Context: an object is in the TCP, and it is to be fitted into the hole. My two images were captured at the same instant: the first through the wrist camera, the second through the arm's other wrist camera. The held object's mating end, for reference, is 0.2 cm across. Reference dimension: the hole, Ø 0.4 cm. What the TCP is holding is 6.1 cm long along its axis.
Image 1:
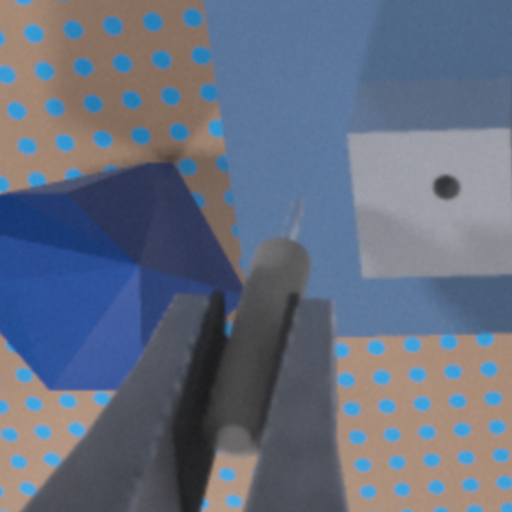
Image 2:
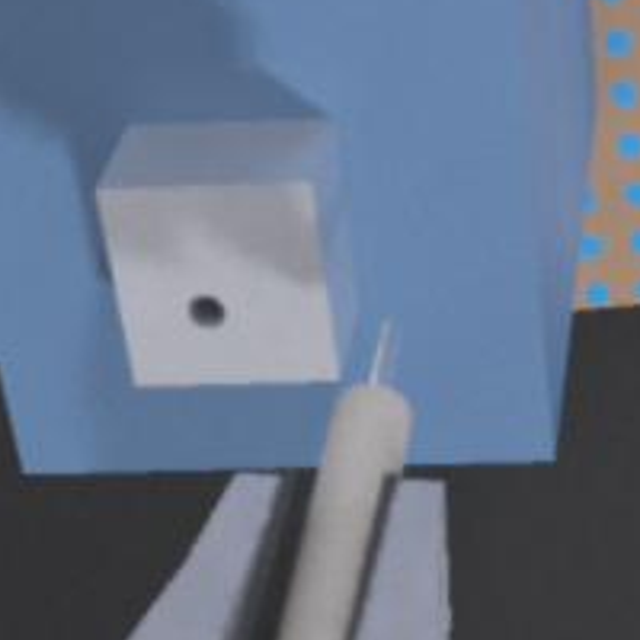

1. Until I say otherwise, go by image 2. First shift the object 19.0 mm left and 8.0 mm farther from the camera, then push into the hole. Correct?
Not yet. Swing the object's tail end 2° closer to the camera, pivoting on its leading end. Then make that move, and push it straight in.
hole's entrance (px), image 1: [446, 187]
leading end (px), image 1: [300, 195]
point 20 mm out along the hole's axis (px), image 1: [438, 261]
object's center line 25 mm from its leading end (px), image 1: [276, 282]
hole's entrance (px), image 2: [206, 311]
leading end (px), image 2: [395, 313]
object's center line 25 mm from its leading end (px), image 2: [366, 446]
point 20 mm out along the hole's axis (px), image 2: [169, 407]
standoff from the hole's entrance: 1.3 mm
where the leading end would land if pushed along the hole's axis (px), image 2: [397, 307]
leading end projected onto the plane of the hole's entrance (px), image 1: [301, 190]
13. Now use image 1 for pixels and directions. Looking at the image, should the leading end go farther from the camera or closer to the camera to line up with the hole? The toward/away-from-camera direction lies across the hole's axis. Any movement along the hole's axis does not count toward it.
closer
